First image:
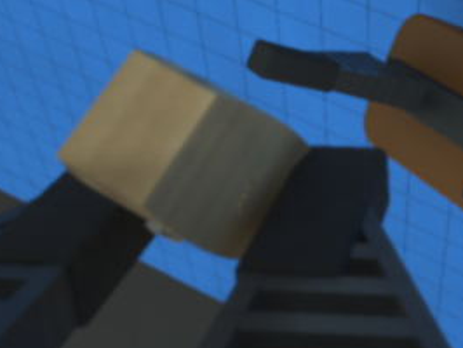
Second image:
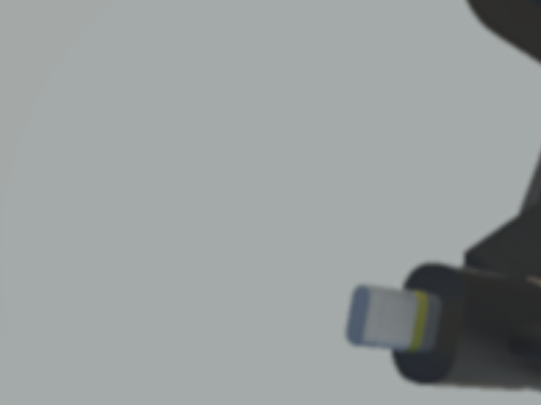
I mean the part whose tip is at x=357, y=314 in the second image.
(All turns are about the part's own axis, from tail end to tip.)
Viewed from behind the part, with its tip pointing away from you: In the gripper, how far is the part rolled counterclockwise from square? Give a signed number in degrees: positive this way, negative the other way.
-25
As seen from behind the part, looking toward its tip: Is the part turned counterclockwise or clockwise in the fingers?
clockwise
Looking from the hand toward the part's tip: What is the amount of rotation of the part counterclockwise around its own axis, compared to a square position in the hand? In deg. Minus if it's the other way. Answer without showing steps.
-25
